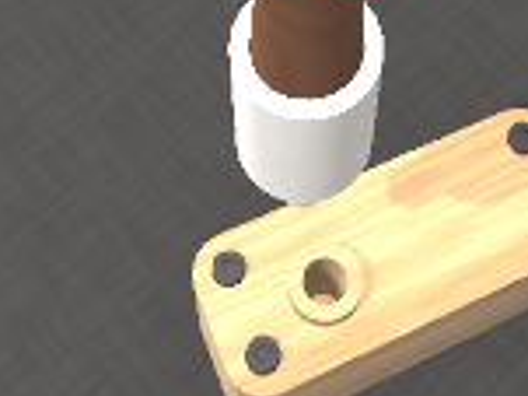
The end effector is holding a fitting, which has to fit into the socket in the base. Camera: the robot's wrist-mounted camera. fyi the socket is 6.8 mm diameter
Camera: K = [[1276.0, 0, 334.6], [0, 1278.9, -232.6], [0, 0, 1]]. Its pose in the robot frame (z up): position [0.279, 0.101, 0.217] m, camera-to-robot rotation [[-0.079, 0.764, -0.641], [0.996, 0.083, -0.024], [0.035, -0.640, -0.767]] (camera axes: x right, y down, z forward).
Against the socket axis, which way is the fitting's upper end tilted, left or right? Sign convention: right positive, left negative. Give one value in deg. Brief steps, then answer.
Tip at (302, 186)
50 mm back along its center line: (307, 9)
If it were straight, that would be at (310, 2)
The difference has a component of 2.2 px left
At about 9.42 px/mm, that's 2.2 / 9.42 = 0.2 mm
Its upper end leans asin(0.2 / 50) = 0° that way
Answer: 0
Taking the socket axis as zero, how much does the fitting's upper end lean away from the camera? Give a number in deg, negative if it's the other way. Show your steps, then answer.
Tip at (302, 186)
50 mm back along its center line: (307, 9)
If it were straight, that would be at (310, 2)
The difference has a component of 6.7 px toward the camera
At about 8.38 px/mm, that's 6.7 / 8.38 = 0.8 mm
Its upper end leans asin(0.8 / 50) = 1° that way, so its tip points away from the camera
Answer: -1
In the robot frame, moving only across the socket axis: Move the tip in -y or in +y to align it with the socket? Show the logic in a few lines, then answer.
Move right ≈ 4.0 mm, along [-0.03, 1.00, 0.00]
Move away from the camera ≈ -4.9 mm, along [-1.00, -0.03, 0.00]
y: 4.0 × 1.0 + -4.9 × -0.03 = 4.1 mm
Answer: +y
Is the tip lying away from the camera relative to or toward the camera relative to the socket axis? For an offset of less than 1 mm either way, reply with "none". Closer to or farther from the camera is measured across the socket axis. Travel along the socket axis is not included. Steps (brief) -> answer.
Tip at (302, 186), socket at (325, 280)
Gap along the axis ≈ 22.8 mm
Pushed straight in, it lands at (300, 245)
Its miss has a component of 33.7 px away from the camera
Scale that way ≈ 6.84 px/mm
Offset = 33.7 / 6.84 = 4.9 mm
Answer: Away
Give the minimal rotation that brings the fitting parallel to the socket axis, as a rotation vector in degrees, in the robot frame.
[0, -1, 0]
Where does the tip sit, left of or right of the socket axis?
Left
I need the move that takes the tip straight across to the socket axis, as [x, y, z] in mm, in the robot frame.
[4.8, 4.2, 0.0]
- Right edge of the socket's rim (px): (348, 282)
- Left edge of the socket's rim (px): (302, 279)
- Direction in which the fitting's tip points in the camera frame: [-0.03, 0.63, 0.78]
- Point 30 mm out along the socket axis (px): (332, 203)
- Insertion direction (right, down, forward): [-0.04, 0.64, 0.77]
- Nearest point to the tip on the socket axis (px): (330, 224)
